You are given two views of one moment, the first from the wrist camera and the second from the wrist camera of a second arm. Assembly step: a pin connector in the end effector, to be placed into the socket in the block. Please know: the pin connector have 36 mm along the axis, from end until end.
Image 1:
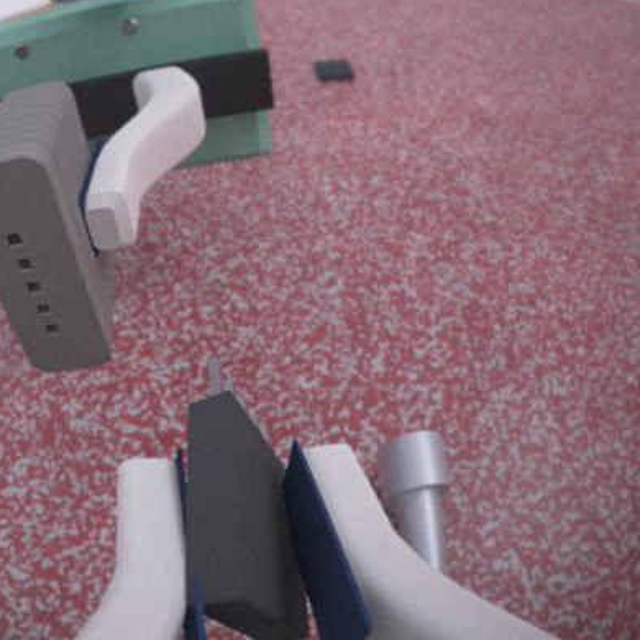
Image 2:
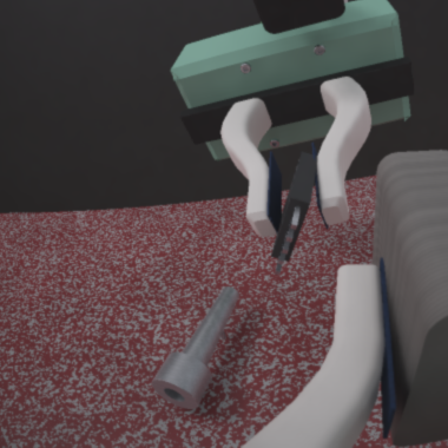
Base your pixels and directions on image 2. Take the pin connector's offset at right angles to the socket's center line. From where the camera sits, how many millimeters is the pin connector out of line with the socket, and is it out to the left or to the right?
32.1 mm, to the left
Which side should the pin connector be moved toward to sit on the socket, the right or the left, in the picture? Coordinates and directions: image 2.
right
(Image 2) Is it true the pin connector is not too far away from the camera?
No
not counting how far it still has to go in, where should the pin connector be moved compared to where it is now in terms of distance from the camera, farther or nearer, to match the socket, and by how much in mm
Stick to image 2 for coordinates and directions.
nearer, 13.8 mm
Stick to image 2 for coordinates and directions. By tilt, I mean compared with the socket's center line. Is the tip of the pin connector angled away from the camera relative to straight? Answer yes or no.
yes
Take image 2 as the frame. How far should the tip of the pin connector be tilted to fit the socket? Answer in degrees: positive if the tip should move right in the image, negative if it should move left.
+4.8°
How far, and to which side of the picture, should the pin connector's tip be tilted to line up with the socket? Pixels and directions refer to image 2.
4.8° to the right
